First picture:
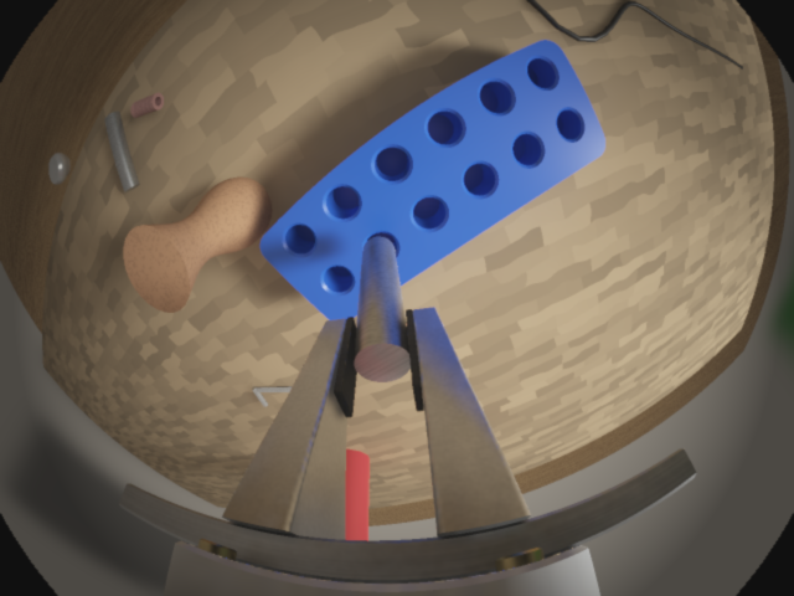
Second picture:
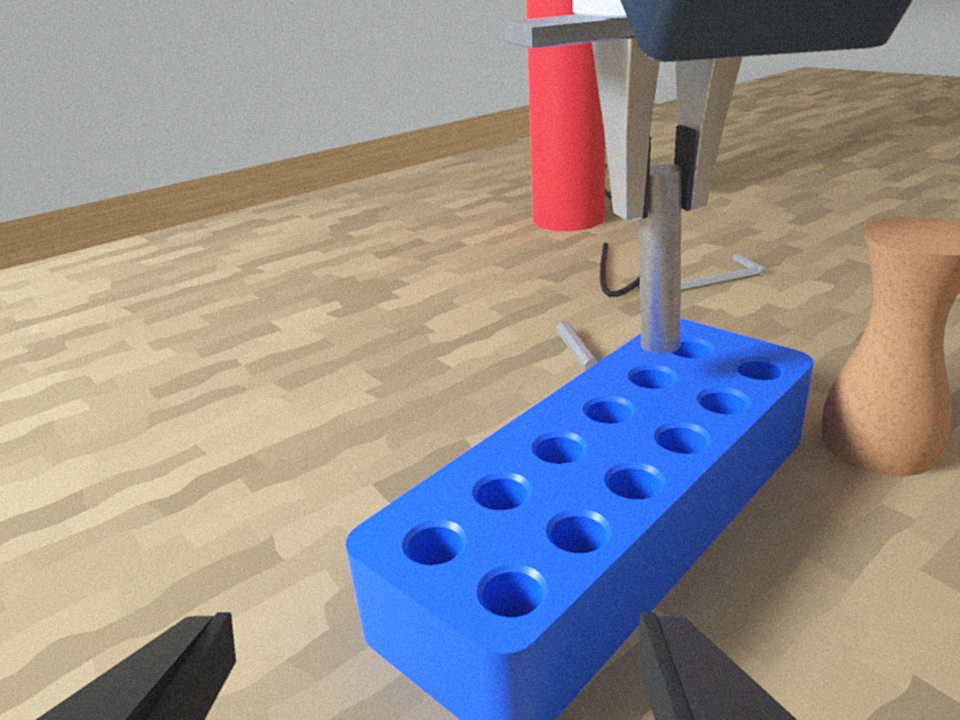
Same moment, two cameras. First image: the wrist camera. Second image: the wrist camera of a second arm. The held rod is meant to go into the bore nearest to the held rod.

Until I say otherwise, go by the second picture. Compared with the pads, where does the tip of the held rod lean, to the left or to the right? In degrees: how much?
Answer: 2 degrees right
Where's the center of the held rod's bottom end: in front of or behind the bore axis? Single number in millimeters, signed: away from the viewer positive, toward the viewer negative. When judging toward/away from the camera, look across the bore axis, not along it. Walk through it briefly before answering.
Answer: The second picture: tip at (660, 345), bore at (652, 376)
The first picture: tip at (378, 251), bore at (381, 248)
Let g be the gap along the axis, d the offset away from the second picture's camera, and s the offset to the right in the second picture
s ≈ 2.5 mm
In the second picture it looks 11.9 mm out along the axis: 0.87 g + 0.5 d = 11.9
In the first picture it looks 1.4 mm out along the axis: 0.38 g + 0.88 d - 0.29 s = 1.4
Solving: g = 16.3 mm, d = -4.6 mm
So: -4.6
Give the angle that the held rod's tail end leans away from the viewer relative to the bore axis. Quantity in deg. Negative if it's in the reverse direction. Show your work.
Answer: If it were straight, the held rod would be seen about 62° from end-on
It's seen about 63° from end-on
Its tail end leans 63 - 62 = 1° away from the viewer, so its tip points toward the viewer
So: 1
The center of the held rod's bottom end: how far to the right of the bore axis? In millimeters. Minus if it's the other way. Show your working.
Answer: Tip at (660, 345), bore at (652, 376)
Gap along the axis ≈ 16.4 mm
Pushed straight in, it lands at (658, 382)
Its miss has a component of 6.6 px to the right
Scale that way ≈ 2.65 px/mm
Offset = 6.6 / 2.65 = 2.5 mm
So: 2.5
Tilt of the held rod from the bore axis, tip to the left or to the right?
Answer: right
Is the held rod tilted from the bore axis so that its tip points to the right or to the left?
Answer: right
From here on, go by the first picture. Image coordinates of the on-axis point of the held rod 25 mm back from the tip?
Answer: (379, 280)
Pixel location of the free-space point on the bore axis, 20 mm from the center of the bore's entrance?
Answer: (379, 265)
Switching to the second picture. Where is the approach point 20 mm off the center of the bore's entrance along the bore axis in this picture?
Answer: (654, 330)
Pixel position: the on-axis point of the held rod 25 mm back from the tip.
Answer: (660, 282)
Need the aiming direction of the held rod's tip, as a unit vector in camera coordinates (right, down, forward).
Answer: [0.12, 0.88, 0.46]
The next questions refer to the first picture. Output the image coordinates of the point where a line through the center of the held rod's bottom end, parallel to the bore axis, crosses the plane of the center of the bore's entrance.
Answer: (379, 238)
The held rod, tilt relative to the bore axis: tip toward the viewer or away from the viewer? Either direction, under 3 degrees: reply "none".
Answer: none
